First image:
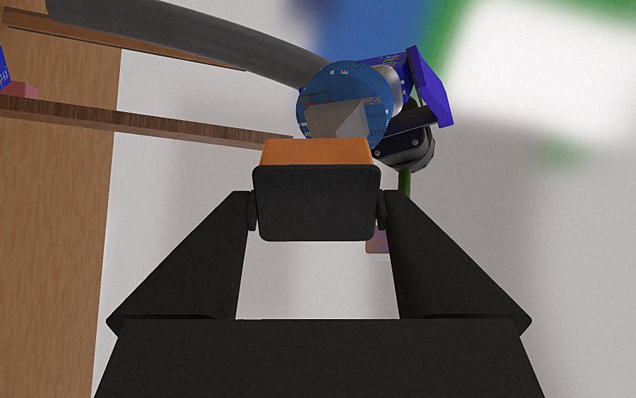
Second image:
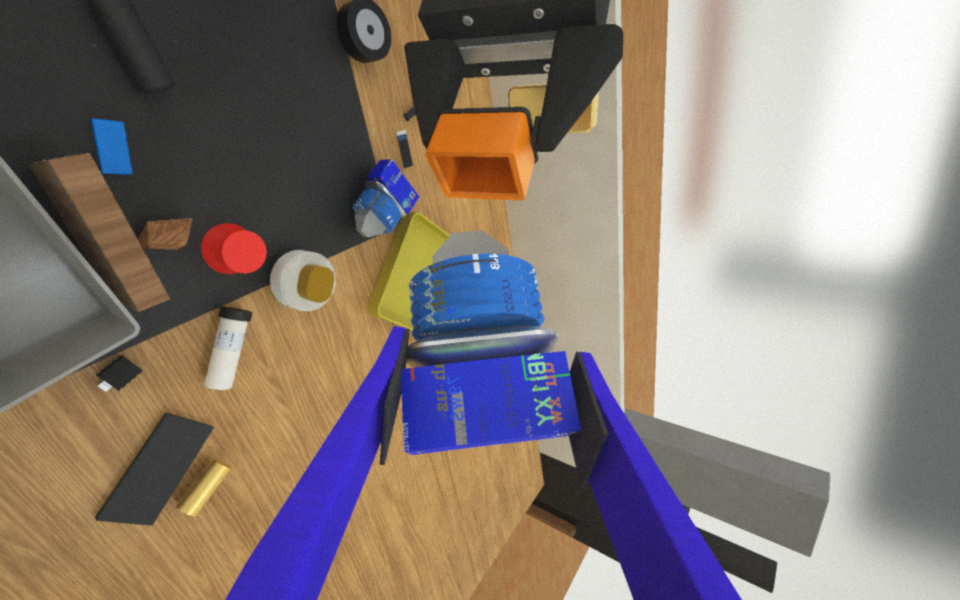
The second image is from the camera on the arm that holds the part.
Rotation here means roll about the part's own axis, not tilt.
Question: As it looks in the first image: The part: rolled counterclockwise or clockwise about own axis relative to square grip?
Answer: clockwise
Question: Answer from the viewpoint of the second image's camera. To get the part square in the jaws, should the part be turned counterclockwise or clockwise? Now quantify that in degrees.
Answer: clockwise, 7°
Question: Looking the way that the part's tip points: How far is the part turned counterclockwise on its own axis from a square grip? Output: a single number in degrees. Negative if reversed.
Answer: +7
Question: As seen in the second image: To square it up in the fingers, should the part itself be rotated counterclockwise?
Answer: no
